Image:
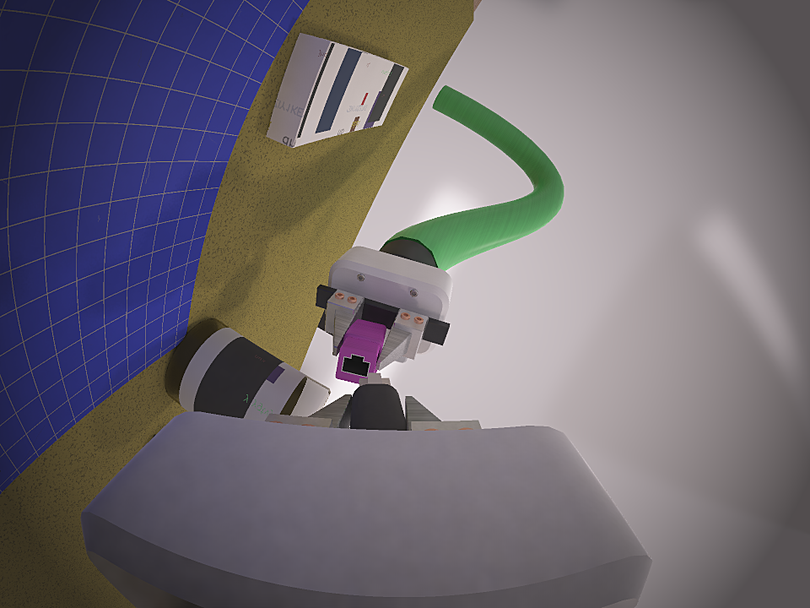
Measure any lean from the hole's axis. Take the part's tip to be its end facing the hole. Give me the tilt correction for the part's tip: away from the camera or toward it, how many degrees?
Toward the camera, 7°
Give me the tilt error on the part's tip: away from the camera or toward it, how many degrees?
Away from the camera, 7°
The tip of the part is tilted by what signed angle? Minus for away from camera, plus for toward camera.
-7°
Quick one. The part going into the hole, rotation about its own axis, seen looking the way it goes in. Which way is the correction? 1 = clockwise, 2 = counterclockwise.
1
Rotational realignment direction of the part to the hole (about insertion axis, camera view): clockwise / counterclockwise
clockwise
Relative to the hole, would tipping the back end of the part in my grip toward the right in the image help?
No
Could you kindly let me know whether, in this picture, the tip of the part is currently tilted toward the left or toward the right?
The tip is tilted toward the left.
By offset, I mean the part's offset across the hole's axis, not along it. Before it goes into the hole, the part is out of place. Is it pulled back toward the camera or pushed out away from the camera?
Pulled back
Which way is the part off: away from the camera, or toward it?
toward
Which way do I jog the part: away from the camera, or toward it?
away
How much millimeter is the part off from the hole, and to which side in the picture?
10.1 mm to the right
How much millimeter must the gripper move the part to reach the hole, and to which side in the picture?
10.1 mm to the left
